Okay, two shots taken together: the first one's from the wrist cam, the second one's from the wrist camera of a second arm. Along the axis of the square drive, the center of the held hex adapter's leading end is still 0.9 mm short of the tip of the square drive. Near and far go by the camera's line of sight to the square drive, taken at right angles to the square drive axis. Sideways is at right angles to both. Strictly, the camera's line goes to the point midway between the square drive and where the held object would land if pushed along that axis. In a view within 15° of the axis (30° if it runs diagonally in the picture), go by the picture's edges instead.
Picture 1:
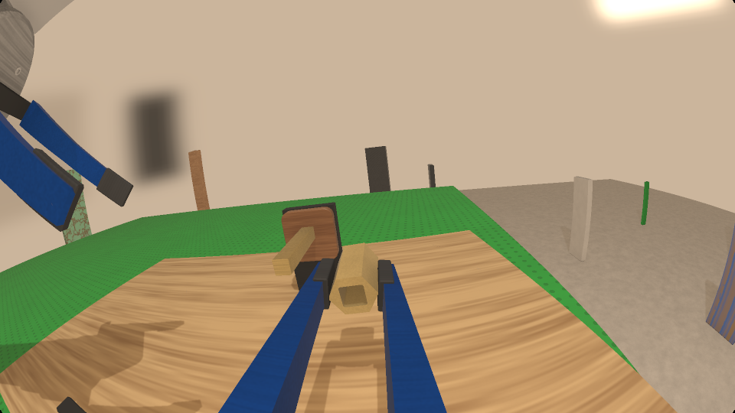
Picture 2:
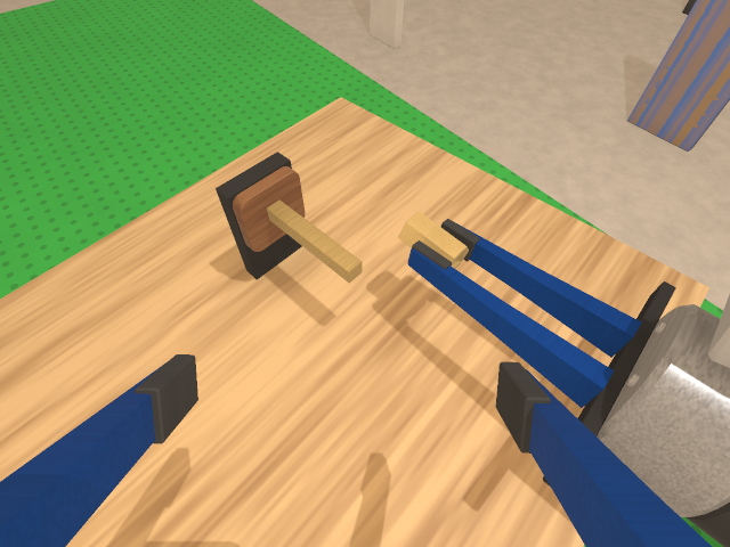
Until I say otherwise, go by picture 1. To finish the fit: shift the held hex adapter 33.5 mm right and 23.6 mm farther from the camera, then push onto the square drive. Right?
Not yet. That move goes the wrong way. Swing the held hex adapter's tail end 4° closer to the camera, pivoting on its leading end. Twist it 4° clockwise, as seen from its tail end. Shift the held hex adapter 33.5 mm left and 23.6 mm farther from the camera. Then slide it straight on.
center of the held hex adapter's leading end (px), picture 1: (358, 259)
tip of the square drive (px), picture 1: (281, 267)
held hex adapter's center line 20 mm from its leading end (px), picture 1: (355, 281)
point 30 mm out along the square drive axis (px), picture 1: (260, 295)
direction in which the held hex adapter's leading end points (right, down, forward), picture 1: [0.03, -0.27, 0.96]
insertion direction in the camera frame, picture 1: [0.02, -0.20, 0.98]
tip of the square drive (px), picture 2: (355, 272)
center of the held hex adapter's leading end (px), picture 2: (410, 226)
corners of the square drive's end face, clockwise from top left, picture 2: (348, 272), (362, 260), (362, 272), (348, 283)
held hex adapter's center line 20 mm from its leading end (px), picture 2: (439, 248)
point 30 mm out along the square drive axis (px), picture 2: (402, 308)
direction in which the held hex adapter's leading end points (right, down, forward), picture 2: [-0.71, -0.61, 0.35]
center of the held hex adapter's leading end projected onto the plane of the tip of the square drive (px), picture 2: (409, 225)
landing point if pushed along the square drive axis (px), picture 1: (358, 259)

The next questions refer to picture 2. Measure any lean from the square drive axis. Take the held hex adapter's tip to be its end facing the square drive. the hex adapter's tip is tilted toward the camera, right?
yes

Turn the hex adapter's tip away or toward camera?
away
